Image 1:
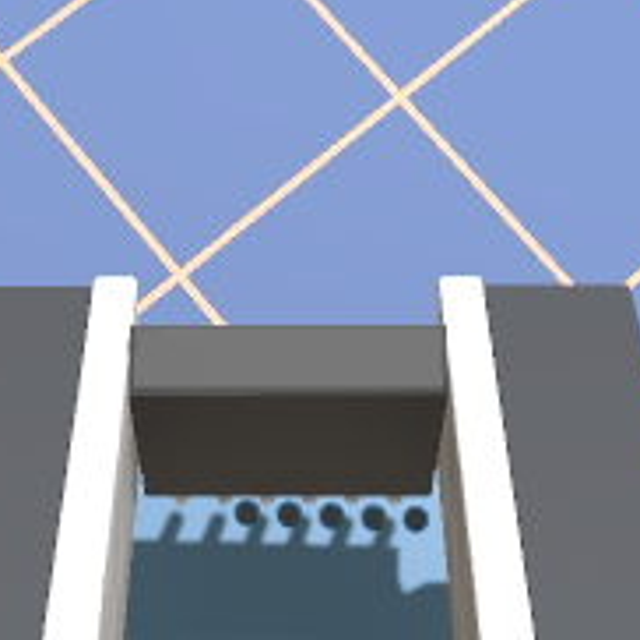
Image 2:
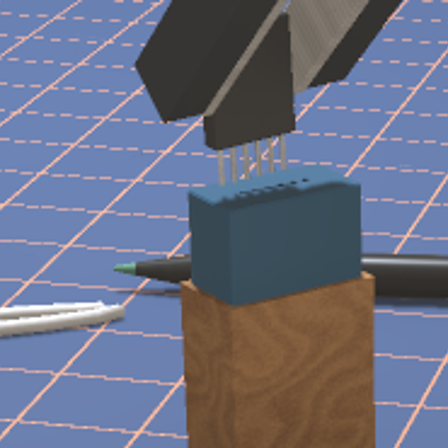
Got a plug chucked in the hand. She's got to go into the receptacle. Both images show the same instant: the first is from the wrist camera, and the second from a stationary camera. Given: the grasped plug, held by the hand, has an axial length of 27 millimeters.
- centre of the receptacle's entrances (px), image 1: [352, 517]
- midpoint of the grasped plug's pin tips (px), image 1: [288, 496]
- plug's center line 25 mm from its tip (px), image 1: [288, 370]
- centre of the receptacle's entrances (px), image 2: [274, 186]
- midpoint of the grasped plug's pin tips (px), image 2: [253, 176]
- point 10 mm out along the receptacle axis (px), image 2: [273, 129]
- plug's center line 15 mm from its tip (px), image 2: [247, 90]
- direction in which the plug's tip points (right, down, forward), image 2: [0.02, 0.87, 0.50]
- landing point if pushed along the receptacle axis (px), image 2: [253, 189]
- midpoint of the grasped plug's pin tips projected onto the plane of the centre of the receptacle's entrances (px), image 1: [286, 505]

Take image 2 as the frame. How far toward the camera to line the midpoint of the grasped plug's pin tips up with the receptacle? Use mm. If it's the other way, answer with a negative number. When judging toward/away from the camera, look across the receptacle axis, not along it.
-2

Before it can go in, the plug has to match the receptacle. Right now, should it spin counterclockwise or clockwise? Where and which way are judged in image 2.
clockwise

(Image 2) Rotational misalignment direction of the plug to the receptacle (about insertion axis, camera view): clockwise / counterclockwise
counterclockwise

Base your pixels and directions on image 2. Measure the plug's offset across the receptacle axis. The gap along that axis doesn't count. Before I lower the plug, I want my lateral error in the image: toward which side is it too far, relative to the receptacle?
The left.

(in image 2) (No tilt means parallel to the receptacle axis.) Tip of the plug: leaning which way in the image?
Right

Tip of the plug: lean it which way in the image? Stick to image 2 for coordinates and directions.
Left

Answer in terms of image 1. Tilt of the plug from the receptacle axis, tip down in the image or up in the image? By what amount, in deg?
0°
